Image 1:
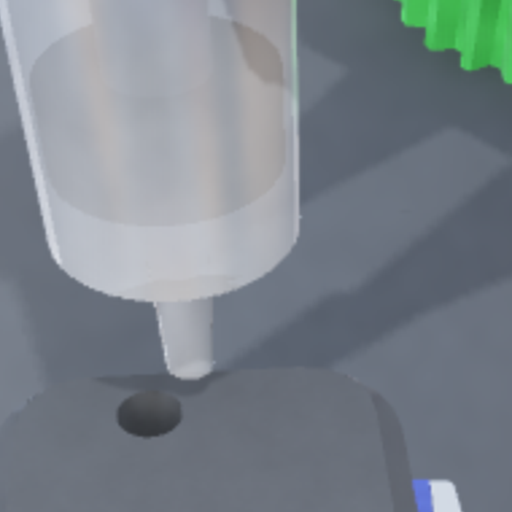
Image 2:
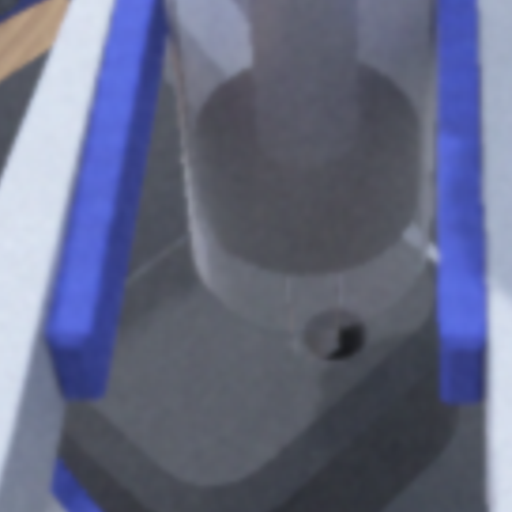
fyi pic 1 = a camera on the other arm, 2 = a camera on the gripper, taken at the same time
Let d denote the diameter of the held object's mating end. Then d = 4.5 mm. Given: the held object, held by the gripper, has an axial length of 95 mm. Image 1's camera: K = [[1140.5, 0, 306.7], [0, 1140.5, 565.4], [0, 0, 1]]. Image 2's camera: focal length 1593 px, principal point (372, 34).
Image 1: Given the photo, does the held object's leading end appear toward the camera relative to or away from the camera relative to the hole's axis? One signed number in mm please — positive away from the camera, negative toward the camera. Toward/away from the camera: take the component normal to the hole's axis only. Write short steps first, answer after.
Image 1: tip at (190, 363), hole at (149, 413)
Image 2: tip at (314, 341), hole at (335, 334)
Let g be the gap along the axis, d the offset away from image 1's camera, and s the offset to the right in image 1
s ≈ 3.6 mm
In image 1 it looks 3.4 mm out along the axis: 0.73 g + 0.68 d - 0.02 s = 3.4
In image 2 it looks -0.4 mm out along the axis: 0.61 g - 0.55 d - 0.57 s = -0.4
Solving: g = 3.7 mm, d = 1.1 mm
=> 1.1
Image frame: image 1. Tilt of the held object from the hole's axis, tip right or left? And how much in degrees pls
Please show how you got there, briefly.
Tip at (190, 363)
20 mm back along its center line: (162, 121)
If it were straight, that would be at (168, 124)
The difference has a component of 5.6 px left
At about 15.68 px/mm, that's 5.6 / 15.68 = 0.4 mm
Its tail end leans asin(0.4 / 20) = 1° that way, so its tip points right
=> right, 1°
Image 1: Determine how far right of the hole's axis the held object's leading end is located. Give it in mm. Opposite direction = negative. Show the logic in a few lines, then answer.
Tip at (190, 363), hole at (149, 413)
Gap along the axis ≈ 3.7 mm
Pushed straight in, it lands at (193, 399)
Its miss has a component of 44.9 px right
Scale that way ≈ 12.63 px/mm
Offset = 44.9 / 12.63 = 3.6 mm
=> 3.6
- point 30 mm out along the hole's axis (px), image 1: (100, 39)
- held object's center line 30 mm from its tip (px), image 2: (304, 60)
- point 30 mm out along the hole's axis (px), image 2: (317, 65)
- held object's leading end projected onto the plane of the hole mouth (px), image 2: (317, 369)
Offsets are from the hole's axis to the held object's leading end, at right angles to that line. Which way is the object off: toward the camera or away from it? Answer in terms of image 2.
Toward the camera, 3.4 mm.
